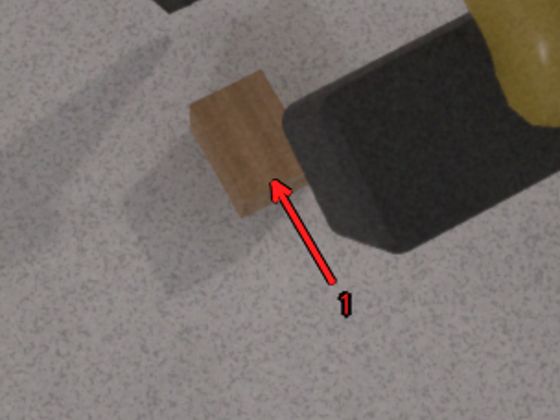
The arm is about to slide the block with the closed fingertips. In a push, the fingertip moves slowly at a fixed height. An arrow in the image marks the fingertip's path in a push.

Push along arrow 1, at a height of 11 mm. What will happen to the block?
It slides along with almost no turn.
